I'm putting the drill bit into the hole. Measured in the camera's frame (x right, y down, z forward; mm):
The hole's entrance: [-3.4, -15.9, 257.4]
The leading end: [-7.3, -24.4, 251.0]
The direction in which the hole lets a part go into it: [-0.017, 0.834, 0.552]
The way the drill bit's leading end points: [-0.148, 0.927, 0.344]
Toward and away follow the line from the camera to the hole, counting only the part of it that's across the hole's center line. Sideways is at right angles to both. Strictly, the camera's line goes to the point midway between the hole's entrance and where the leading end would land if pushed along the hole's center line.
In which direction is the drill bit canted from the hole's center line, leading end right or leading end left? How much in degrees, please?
8° left
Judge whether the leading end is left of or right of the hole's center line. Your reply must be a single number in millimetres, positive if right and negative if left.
-4
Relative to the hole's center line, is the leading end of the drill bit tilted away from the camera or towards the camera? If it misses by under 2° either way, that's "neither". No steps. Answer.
towards
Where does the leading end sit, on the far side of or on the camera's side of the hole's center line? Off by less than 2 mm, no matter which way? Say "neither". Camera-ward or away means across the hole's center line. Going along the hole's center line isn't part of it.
neither
